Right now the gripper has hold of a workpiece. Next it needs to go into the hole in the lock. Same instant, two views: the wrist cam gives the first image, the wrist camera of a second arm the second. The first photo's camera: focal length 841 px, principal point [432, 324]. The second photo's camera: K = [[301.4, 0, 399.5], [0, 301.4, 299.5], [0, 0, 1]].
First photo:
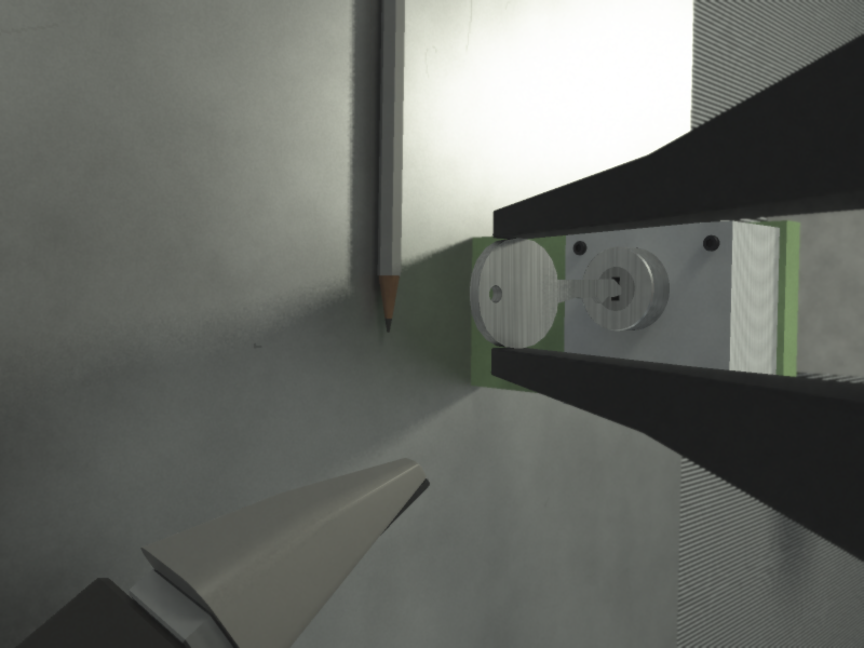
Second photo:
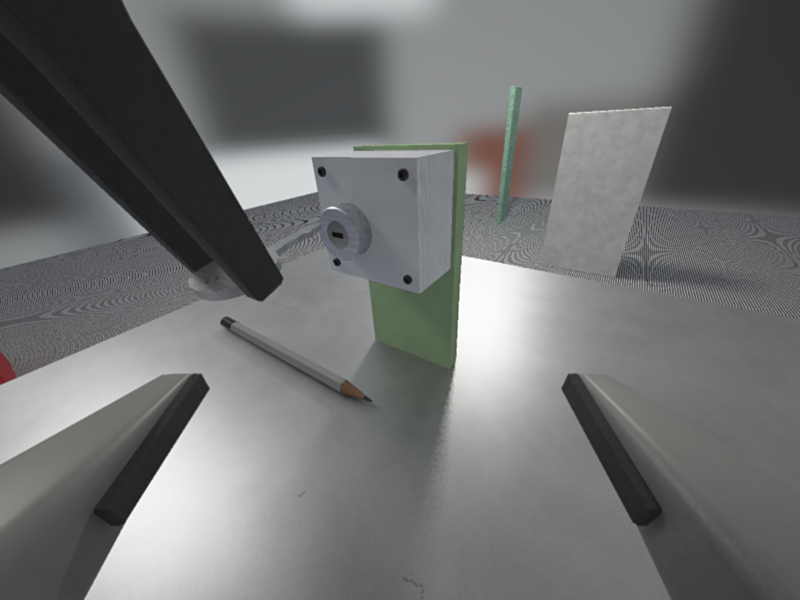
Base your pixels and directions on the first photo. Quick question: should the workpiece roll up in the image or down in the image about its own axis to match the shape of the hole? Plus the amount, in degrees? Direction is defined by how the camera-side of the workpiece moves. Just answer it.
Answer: 0°
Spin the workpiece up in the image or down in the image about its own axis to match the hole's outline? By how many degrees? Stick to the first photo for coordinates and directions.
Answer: 0°
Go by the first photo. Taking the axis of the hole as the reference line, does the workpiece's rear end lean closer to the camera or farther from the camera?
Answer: Farther
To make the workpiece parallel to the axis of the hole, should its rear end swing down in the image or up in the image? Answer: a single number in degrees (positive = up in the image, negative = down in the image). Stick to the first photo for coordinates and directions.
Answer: +1
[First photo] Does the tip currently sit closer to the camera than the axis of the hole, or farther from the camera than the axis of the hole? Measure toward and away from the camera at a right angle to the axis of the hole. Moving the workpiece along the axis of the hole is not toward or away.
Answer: Closer
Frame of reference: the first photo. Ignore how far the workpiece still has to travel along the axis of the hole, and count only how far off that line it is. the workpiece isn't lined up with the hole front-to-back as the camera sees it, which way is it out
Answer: forward, toward the camera
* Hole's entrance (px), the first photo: [615, 288]
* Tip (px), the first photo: [618, 290]
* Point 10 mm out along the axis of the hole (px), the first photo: [594, 288]
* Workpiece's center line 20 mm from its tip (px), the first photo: [564, 292]
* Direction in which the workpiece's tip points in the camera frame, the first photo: [0.79, -0.04, 0.61]
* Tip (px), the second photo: [320, 225]
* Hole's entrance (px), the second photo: [337, 235]
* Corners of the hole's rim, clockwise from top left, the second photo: [331, 231], [342, 233], [343, 239], [332, 237]
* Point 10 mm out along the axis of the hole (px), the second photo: [319, 242]
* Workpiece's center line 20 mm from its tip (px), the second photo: [279, 248]
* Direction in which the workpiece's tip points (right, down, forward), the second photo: [0.53, -0.55, 0.65]
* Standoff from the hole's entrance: 9 mm
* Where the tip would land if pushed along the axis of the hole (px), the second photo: [336, 220]
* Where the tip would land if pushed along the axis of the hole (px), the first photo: [636, 291]
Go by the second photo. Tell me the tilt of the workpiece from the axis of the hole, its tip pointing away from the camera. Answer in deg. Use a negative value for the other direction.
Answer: -1
